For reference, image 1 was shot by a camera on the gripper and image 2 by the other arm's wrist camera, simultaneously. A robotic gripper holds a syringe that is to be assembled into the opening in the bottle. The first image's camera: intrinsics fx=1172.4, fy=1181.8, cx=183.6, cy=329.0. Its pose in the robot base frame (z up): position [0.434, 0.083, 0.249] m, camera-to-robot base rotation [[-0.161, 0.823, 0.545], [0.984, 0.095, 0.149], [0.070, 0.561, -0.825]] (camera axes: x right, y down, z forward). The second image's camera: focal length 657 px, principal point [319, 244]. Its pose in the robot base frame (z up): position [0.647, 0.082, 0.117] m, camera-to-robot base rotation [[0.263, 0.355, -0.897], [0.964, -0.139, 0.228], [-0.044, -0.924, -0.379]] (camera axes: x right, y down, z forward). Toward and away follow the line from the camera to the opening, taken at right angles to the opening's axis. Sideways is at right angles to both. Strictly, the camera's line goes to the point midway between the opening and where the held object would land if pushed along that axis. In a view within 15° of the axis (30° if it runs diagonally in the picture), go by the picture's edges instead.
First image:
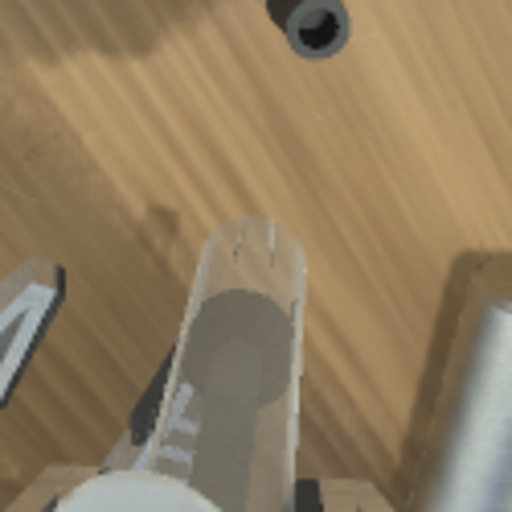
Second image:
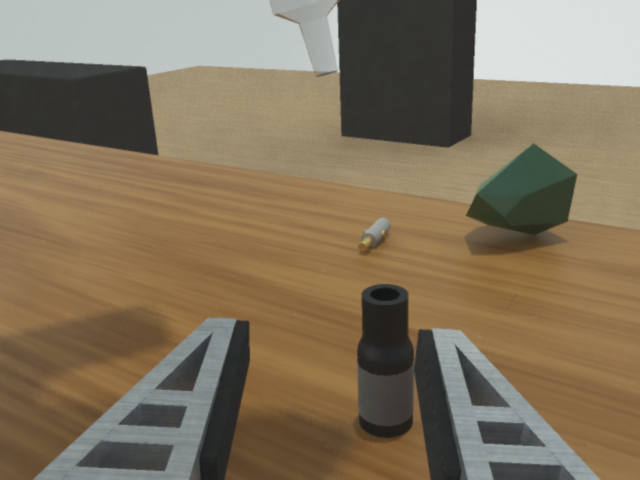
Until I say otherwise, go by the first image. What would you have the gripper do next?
Tilt the syringe's rear end 7° right and 11° away from the camera, pivoting on its leading end. Move the syringe 20.1 mm right and 1.7 mm towards the camera. Then push it straight in.
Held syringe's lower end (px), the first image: [258, 229]
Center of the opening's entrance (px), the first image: [318, 29]
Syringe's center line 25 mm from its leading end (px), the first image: [247, 302]
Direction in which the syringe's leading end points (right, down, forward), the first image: [0.12, -0.45, 0.89]
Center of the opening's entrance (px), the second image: [384, 294]
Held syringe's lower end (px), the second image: [326, 73]
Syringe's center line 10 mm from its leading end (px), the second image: [313, 24]
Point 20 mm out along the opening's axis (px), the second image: [384, 222]
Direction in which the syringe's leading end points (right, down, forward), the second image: [0.26, 0.91, 0.33]
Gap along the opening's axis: 58.7 mm
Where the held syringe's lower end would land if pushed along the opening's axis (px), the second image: [336, 325]
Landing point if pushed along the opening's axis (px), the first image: [220, 76]
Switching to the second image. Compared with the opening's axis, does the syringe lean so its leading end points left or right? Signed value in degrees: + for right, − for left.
+13
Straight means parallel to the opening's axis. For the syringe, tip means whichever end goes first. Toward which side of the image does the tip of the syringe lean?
Right
